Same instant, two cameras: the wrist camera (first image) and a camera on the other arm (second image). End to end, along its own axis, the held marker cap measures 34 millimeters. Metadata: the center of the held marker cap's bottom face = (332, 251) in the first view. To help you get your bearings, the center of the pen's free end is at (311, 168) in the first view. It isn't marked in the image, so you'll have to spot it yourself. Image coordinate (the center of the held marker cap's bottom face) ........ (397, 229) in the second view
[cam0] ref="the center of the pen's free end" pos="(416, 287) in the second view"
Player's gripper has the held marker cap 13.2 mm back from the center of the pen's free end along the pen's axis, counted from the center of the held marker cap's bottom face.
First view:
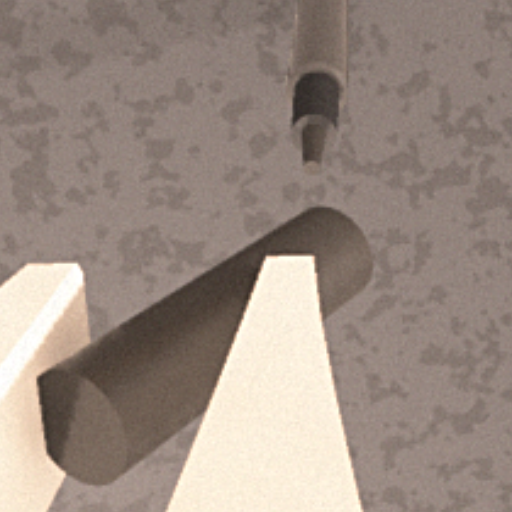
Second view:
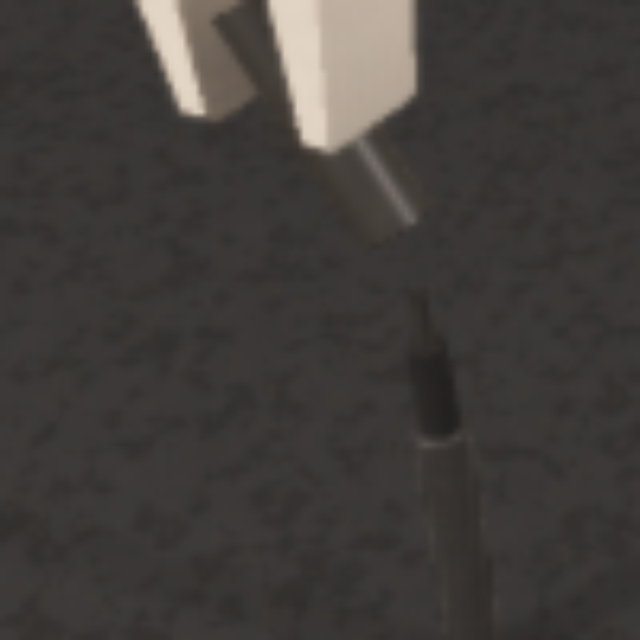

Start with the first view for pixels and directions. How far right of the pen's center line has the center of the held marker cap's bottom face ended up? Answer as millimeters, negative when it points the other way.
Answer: 3
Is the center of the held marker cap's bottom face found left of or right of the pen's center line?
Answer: Right
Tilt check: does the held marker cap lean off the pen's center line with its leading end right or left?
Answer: Right
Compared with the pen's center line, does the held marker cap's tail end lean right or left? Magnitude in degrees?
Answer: 35 degrees left
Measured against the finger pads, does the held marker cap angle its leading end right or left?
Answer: Right
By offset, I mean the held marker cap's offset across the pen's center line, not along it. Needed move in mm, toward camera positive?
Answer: 4 mm
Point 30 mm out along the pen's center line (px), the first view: (302, 304)
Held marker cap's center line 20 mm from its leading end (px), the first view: (200, 342)
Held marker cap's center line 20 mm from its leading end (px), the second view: (310, 95)
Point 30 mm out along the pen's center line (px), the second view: (384, 99)
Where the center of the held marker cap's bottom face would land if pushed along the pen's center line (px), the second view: (411, 309)
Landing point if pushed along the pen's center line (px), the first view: (334, 197)
